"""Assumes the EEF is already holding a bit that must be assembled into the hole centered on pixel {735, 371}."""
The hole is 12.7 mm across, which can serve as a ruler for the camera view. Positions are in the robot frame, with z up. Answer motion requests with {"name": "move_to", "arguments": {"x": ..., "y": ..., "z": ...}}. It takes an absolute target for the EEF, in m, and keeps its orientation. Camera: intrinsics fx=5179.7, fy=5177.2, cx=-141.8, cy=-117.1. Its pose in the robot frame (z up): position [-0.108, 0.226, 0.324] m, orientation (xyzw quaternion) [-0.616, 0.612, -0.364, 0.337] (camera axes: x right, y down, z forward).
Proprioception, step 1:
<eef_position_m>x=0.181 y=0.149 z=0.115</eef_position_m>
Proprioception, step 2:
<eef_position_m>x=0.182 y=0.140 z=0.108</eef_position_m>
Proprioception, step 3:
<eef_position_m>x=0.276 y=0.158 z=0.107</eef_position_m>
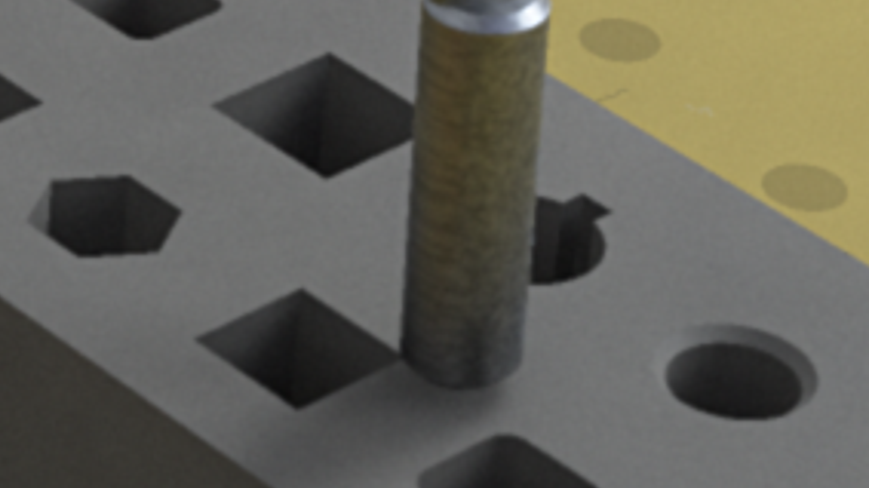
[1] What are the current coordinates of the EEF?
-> x=0.276 y=0.158 z=0.107

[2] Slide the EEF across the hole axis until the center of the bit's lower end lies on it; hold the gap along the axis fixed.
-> {"name": "move_to", "arguments": {"x": 0.278, "y": 0.132, "z": 0.107}}

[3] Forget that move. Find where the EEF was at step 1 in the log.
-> x=0.181 y=0.149 z=0.115

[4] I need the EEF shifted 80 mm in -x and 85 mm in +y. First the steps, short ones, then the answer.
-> Now at x=0.276 y=0.158 z=0.107
Move by x=-0.080 y=0.085 z=0.000
x: 0.276 - 0.080 = 0.196
y: 0.158 + 0.085 = 0.243
z: 0.107 + 0.000 = 0.107
Answer: {"name": "move_to", "arguments": {"x": 0.196, "y": 0.243, "z": 0.107}}
